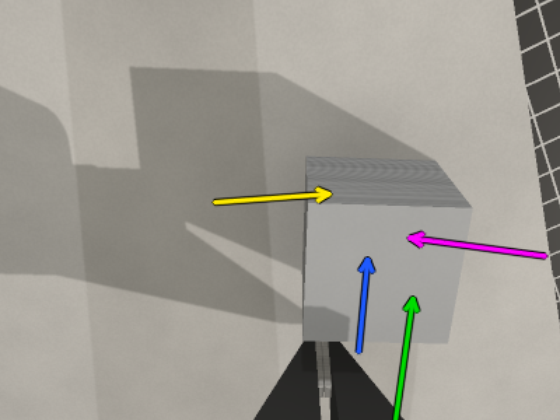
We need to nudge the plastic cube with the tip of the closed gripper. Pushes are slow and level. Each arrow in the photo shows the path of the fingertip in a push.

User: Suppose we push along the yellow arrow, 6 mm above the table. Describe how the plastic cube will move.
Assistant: It slides, and turns clockwise by about 5° (seen from above).

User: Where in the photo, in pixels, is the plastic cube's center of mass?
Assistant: (373, 245)

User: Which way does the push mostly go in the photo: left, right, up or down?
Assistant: right

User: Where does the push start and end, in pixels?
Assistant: From (215, 202) to (329, 194)
